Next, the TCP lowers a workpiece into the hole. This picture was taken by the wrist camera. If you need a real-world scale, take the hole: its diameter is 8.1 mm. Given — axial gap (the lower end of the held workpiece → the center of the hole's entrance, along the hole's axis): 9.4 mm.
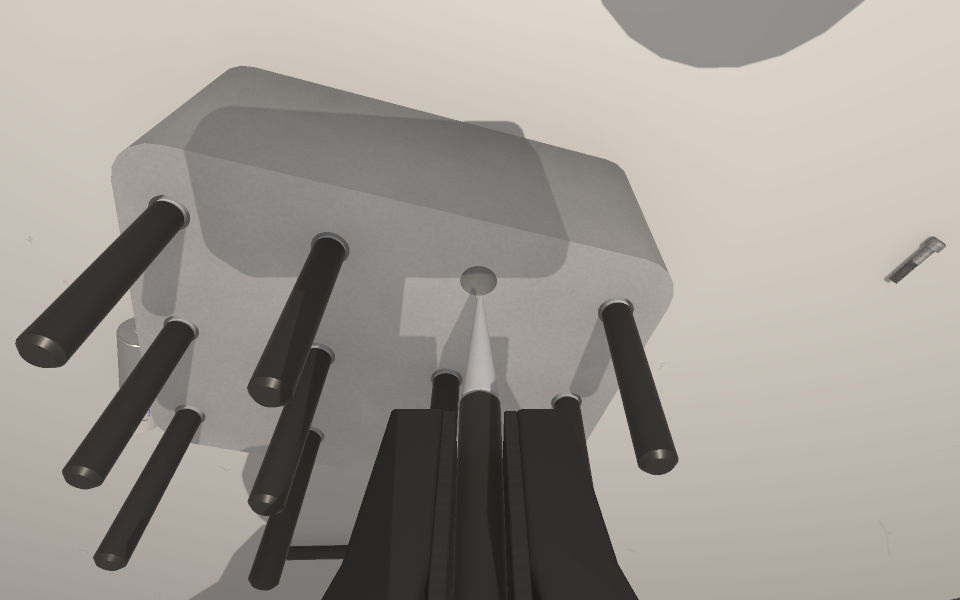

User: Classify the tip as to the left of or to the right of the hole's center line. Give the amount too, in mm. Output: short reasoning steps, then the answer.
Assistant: Tip at (480, 298), hole at (478, 281)
Gap along the axis ≈ 9.4 mm
Pushed straight in, it lands at (480, 271)
Its miss has a component of 1.8 px right
Scale that way ≈ 4.59 px/mm
Offset = 1.8 / 4.59 = 0.4 mm
So: 0.4 mm right
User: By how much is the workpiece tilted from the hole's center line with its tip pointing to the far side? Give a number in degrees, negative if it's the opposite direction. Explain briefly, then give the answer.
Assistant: If it were straight, the workpiece would be seen about 38° from end-on
It's seen about 40° from end-on
Its tail end leans 40 - 38 = 2° to the far side, so its tip points to the near side
So: -2
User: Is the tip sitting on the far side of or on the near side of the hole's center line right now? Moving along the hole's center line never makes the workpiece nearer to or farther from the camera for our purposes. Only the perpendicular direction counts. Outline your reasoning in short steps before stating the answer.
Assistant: Tip at (480, 298), hole at (478, 281)
Gap along the axis ≈ 9.4 mm
Pushed straight in, it lands at (480, 271)
Its miss has a component of 9.7 px to the near side
Scale that way ≈ 3.72 px/mm
Offset = 9.7 / 3.72 = 2.6 mm
So: near side
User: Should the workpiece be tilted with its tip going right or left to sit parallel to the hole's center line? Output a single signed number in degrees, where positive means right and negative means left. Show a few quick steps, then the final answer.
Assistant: Tip at (480, 298)
50 mm back along its center line: (480, 539)
If it were straight, that would be at (474, 533)
The difference has a component of 6.0 px right
At about 7.56 px/mm, that's 6.0 / 7.56 = 0.8 mm
Its tail end leans asin(0.8 / 50) = 1° that way, so its tip points left
So: 1
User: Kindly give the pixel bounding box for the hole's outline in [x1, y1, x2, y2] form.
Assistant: [460, 266, 496, 295]
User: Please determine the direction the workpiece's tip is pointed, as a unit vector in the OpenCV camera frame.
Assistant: [0.00, -0.64, 0.77]
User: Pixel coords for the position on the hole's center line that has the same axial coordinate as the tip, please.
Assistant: (477, 308)
